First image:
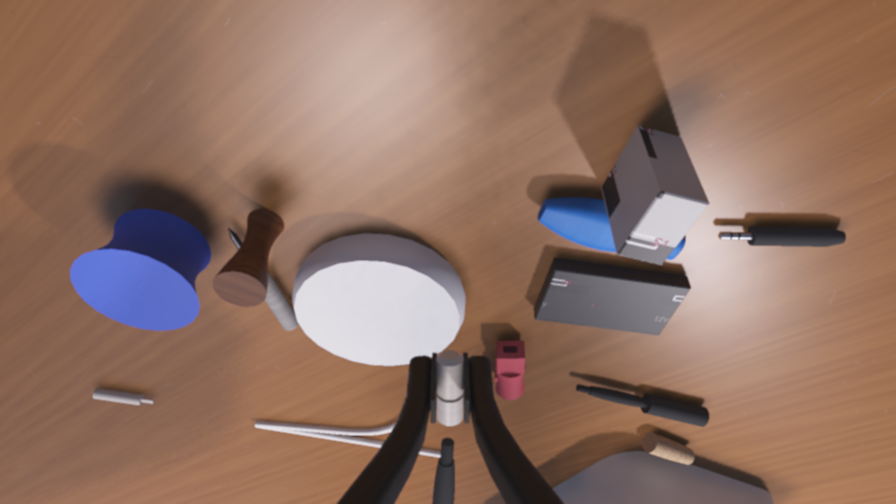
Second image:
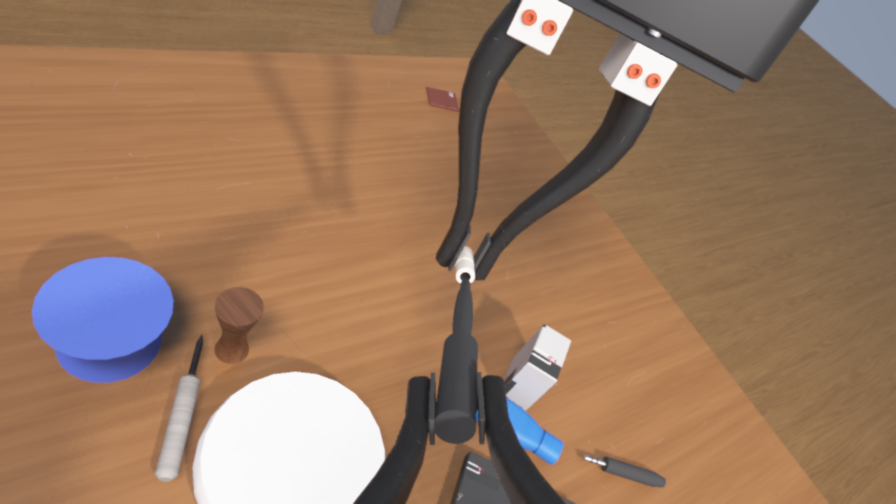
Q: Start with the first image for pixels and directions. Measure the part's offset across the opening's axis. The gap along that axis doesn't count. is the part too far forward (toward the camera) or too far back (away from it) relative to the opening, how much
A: too far forward, 1.3 mm

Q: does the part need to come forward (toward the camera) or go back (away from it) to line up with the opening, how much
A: back, 1.3 mm

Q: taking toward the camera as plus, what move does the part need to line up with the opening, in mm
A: -1.3 mm

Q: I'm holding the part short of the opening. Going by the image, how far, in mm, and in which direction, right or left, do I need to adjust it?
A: 0.7 mm, right

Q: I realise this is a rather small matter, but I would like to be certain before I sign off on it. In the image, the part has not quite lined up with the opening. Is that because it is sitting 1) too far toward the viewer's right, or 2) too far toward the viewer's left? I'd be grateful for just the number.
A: 2

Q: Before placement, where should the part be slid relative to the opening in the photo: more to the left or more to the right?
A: It should be slid more to the right.

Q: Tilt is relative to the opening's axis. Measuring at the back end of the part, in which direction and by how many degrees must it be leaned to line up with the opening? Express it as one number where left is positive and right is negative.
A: -4°

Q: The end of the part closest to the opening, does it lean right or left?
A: It leans right.
